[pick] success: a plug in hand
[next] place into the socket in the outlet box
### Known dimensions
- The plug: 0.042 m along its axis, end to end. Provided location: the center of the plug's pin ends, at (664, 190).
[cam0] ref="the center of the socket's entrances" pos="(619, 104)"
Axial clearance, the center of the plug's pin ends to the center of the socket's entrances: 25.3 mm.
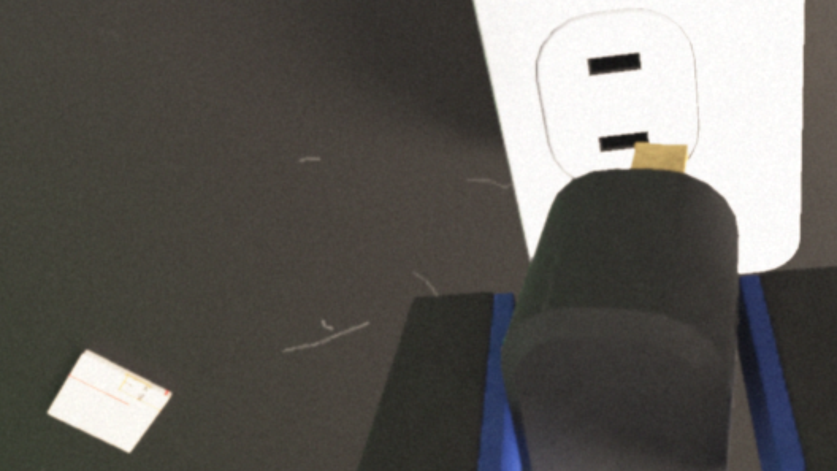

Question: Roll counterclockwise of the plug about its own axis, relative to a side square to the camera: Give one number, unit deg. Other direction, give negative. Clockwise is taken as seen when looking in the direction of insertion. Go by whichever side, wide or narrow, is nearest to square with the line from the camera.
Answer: 10
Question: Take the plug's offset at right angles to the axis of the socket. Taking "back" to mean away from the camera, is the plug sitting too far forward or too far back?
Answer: too far forward
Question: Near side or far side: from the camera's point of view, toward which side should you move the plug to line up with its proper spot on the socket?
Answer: Far side
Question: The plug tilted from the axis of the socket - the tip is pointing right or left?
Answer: right
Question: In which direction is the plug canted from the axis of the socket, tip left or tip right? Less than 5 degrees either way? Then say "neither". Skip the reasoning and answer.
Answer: right
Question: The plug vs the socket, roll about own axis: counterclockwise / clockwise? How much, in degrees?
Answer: 3 degrees clockwise
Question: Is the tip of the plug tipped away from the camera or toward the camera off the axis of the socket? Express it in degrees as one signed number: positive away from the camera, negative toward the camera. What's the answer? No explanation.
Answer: 0
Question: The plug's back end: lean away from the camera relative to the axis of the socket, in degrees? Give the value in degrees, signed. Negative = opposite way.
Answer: 0
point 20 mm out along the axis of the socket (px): (625, 179)
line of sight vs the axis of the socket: 28 degrees
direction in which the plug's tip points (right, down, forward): [0.15, -0.66, 0.74]
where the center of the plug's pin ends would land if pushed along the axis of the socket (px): (650, 93)
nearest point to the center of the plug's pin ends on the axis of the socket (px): (627, 202)
